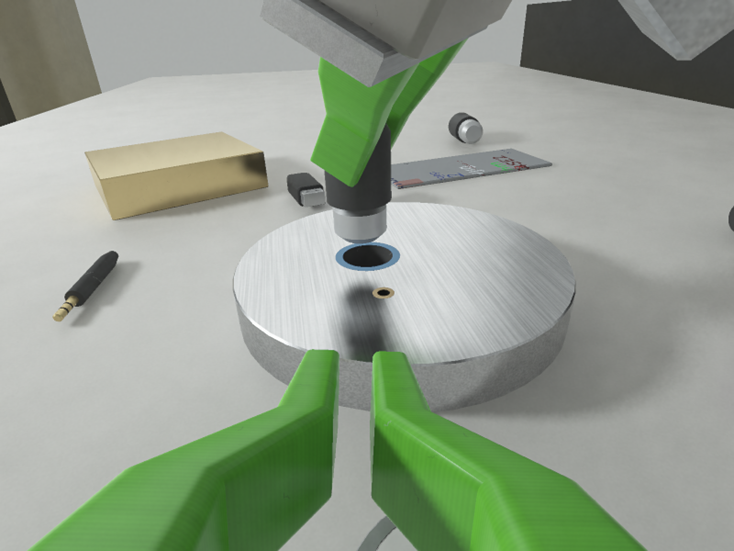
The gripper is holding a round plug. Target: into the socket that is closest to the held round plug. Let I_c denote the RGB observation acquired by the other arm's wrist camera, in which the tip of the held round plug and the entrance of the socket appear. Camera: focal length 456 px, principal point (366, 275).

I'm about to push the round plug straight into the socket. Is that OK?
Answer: No. Move the round plug 2.2 mm right and 6.6 mm to the far side. Then push it straight in.
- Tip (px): (360, 235)
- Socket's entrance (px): (367, 255)
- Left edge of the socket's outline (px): (342, 256)
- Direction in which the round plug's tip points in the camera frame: [0.04, 0.87, 0.49]
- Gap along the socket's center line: 11.3 mm
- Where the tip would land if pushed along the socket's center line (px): (362, 263)
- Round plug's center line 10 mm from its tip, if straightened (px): (359, 209)
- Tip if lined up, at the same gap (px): (366, 228)
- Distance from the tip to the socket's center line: 7.0 mm
